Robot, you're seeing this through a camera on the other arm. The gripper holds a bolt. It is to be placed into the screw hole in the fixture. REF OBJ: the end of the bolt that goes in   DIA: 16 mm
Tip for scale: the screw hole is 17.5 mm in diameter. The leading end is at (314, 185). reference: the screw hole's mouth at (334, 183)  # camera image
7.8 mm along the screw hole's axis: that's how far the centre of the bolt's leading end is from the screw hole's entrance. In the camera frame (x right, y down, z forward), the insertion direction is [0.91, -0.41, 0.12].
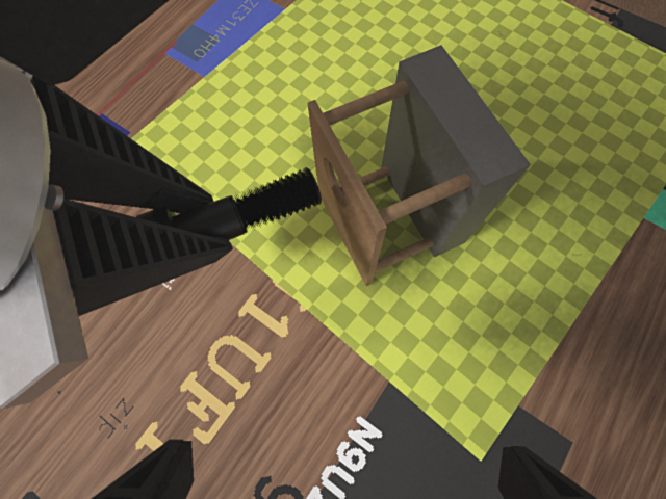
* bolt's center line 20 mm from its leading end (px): (266, 204)
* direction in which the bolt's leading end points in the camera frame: [0.91, -0.38, 0.19]
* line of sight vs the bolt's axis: 78.4°
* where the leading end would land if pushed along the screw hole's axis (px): (332, 178)
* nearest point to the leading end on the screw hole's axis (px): (316, 191)

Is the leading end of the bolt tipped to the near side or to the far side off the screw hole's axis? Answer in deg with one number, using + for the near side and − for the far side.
-3.6

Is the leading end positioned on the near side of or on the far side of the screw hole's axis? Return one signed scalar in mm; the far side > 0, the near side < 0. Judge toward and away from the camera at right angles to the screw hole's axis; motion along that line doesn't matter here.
+1

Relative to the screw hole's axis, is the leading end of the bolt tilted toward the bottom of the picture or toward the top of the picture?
down
